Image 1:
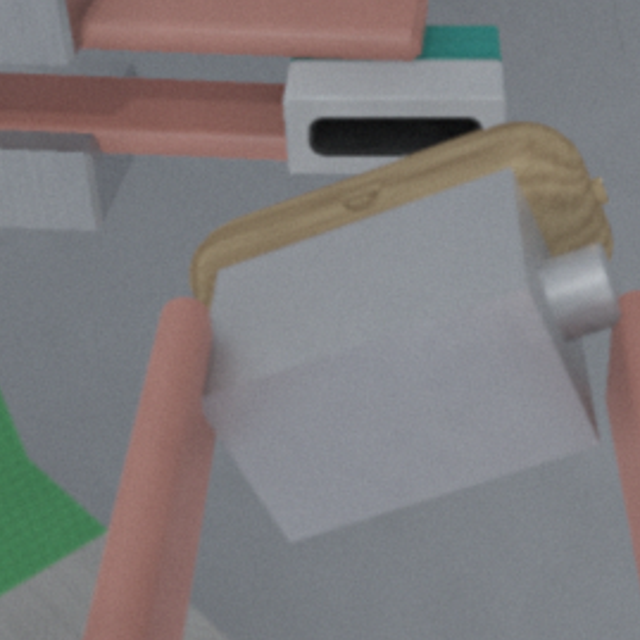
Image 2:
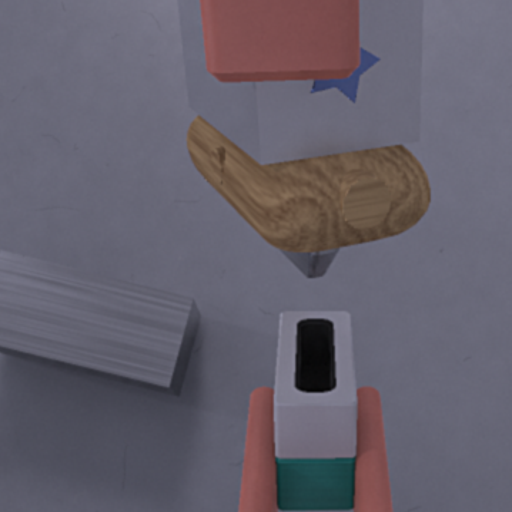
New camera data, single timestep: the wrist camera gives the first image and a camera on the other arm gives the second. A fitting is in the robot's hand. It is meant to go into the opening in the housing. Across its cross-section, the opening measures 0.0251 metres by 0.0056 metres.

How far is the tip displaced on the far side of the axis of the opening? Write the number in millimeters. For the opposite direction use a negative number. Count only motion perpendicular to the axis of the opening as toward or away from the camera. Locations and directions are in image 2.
1
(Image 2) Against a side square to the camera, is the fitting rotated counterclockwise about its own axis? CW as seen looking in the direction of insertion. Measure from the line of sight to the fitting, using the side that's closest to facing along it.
Yes
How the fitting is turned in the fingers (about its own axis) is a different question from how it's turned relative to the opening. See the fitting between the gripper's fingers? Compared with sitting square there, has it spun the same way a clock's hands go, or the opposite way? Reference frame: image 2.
It has spun the opposite way to a clock's hands, by 22°.
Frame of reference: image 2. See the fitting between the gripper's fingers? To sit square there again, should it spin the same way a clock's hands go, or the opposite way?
It should spin the same way as a clock's hands, by 22°.
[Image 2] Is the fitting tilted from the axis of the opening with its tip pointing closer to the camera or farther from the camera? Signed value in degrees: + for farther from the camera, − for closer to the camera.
-1
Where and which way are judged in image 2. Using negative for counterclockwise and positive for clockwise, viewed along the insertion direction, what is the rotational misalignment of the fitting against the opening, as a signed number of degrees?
-22°
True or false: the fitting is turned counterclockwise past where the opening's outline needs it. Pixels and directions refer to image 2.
True
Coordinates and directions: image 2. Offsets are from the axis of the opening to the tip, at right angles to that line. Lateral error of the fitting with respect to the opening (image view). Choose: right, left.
Left
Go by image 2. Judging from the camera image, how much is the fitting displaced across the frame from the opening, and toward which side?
2 mm toward the left
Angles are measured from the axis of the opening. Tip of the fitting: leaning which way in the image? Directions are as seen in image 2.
Right
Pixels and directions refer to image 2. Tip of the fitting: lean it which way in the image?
Left
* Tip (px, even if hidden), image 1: (401, 190)
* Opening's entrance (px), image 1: (395, 136)
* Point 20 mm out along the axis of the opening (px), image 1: (393, 213)
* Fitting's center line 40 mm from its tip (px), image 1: (401, 378)
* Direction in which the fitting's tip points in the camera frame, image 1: [-0.04, -0.53, 0.85]
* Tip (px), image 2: (301, 261)
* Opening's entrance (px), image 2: (315, 352)
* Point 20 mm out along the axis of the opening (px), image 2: (315, 251)
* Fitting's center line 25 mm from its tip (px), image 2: (293, 114)
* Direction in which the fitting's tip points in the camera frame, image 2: [0.03, 0.87, 0.49]
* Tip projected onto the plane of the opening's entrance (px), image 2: (302, 349)
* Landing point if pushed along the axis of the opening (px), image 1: (402, 123)
